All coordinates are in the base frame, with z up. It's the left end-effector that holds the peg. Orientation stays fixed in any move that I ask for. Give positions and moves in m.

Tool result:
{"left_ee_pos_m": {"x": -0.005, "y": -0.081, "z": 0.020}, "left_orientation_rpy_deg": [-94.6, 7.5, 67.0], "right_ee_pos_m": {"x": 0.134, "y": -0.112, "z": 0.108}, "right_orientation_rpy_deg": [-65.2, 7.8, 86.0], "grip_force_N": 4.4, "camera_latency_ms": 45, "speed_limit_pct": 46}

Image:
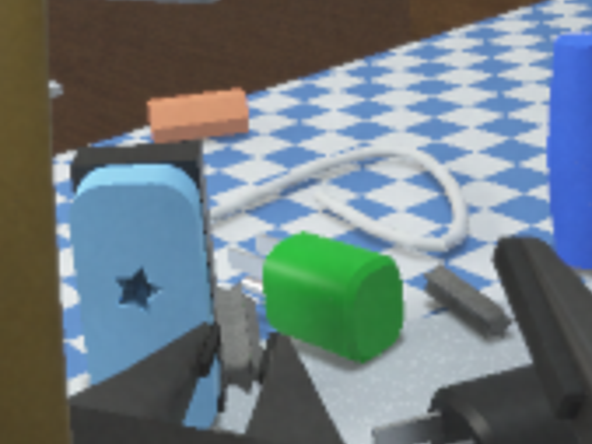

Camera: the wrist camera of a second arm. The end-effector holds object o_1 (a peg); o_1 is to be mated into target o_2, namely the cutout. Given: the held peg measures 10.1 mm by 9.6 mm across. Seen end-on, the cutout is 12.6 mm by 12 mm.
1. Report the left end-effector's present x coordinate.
-0.005 m

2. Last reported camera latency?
45 ms
